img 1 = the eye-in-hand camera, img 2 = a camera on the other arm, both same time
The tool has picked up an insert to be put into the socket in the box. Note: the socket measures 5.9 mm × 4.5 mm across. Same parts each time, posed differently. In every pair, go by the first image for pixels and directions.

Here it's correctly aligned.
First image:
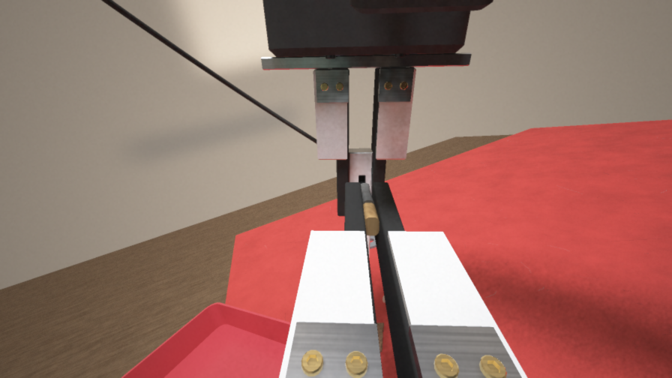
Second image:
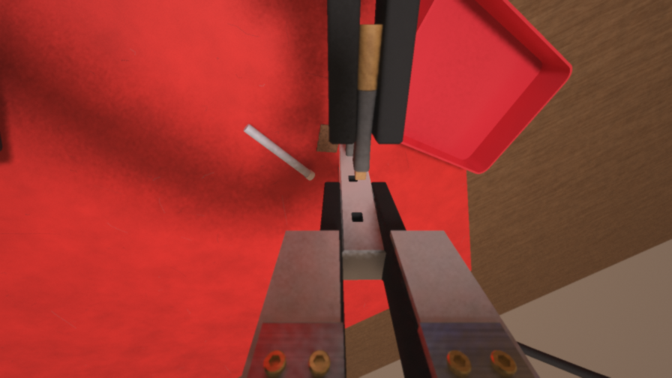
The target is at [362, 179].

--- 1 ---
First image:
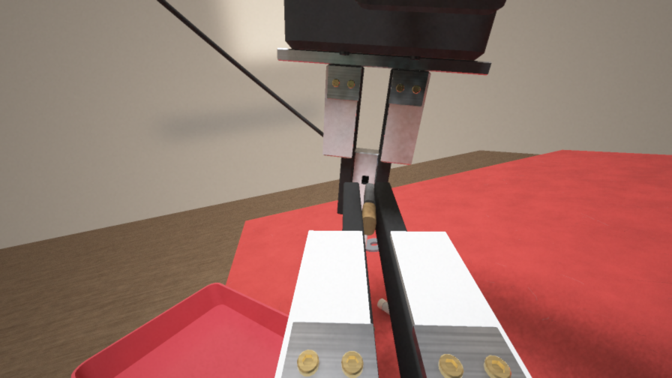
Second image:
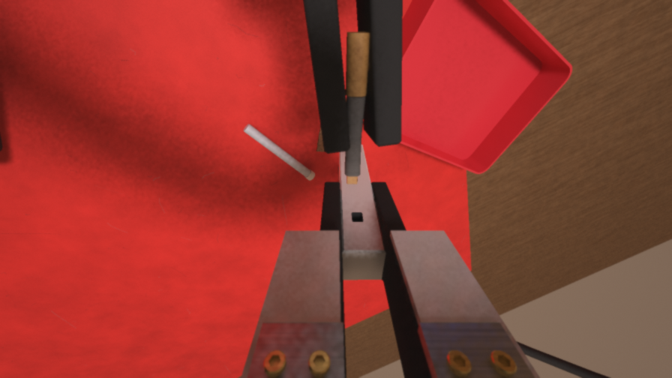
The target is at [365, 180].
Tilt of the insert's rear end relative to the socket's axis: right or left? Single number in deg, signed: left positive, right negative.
0
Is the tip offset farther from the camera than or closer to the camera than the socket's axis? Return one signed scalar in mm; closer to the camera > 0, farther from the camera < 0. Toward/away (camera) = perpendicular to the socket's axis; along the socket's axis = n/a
0.0
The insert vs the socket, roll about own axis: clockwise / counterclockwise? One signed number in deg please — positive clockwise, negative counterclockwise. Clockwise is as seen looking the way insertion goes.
2

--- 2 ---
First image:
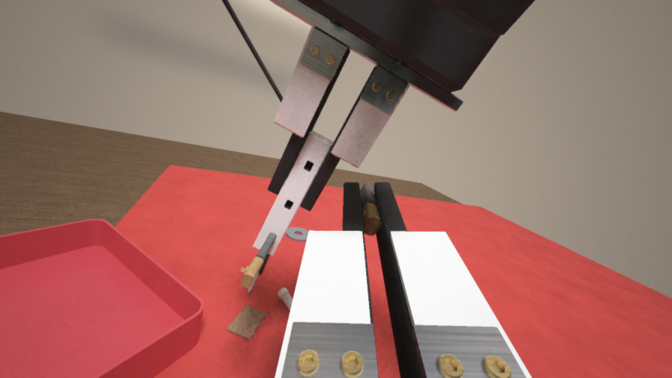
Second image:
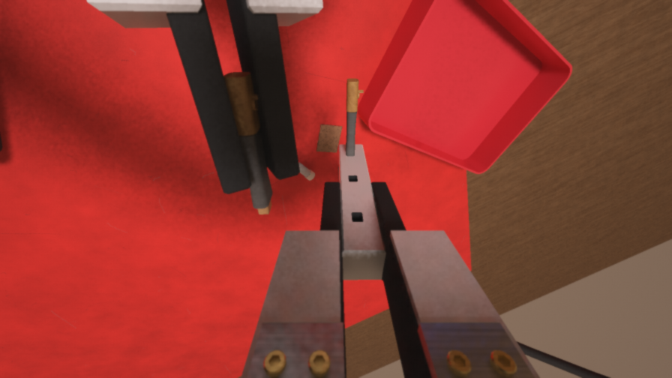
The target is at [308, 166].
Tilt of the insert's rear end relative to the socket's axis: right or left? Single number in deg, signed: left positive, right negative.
0
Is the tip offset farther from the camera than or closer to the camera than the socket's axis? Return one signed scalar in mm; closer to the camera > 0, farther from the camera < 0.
-6.0
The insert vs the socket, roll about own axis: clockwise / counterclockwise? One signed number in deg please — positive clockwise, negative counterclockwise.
-1

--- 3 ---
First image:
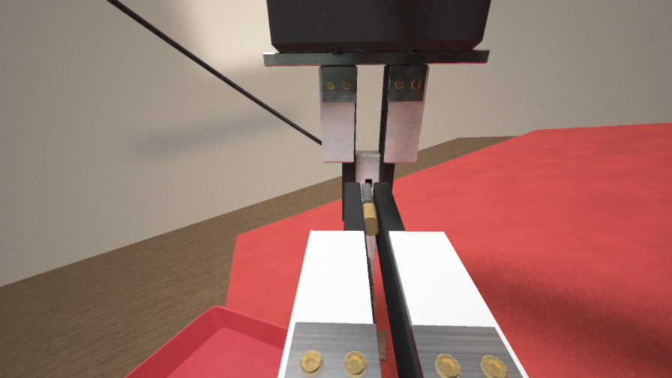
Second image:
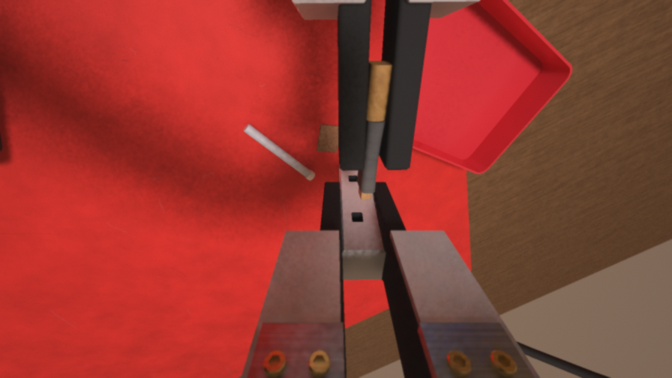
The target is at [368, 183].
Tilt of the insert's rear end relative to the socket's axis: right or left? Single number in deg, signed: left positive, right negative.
2
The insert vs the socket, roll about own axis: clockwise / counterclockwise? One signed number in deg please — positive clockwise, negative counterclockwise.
-7

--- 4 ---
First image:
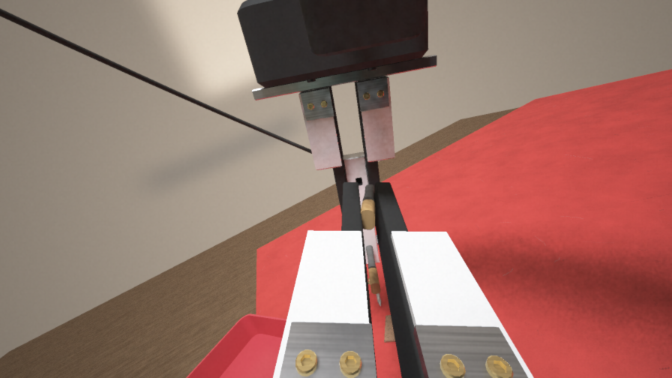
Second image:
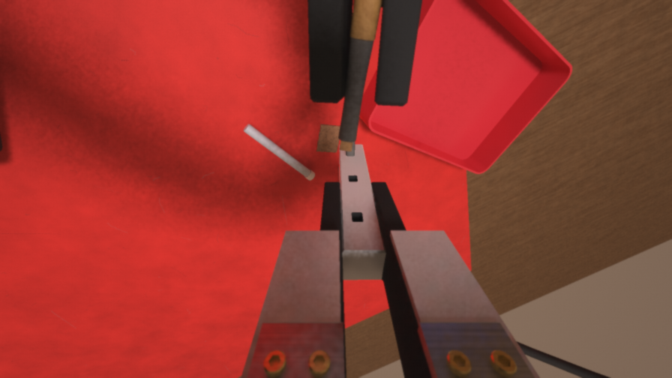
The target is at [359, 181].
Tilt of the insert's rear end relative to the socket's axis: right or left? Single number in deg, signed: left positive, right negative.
6
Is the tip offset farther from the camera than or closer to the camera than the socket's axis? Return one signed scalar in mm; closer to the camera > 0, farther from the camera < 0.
3.0
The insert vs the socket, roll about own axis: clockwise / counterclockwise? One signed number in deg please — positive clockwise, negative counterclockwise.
6

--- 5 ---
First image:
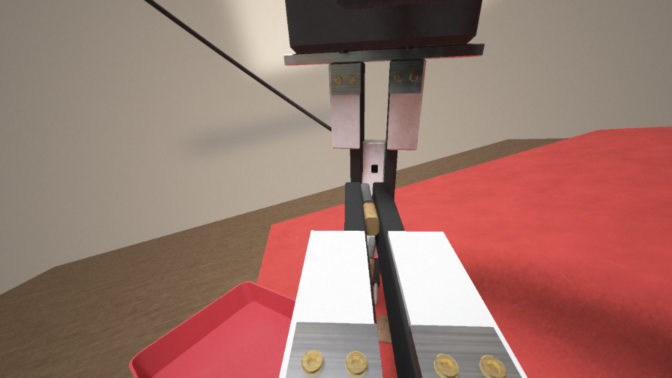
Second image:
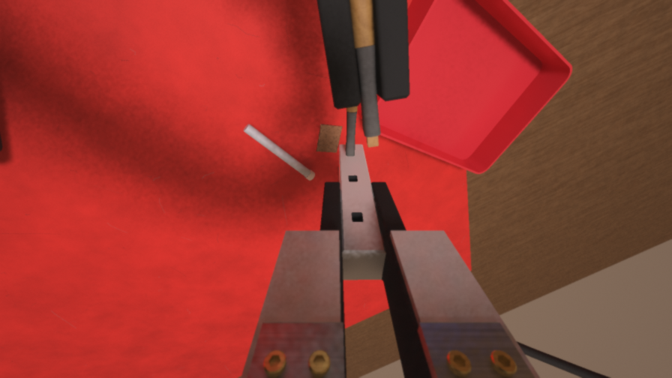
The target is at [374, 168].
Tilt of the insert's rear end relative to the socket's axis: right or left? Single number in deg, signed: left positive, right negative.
-9
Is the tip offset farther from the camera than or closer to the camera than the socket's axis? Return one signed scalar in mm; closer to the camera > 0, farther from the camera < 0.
-5.4
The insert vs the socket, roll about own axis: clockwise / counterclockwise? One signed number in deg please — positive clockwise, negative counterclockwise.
0
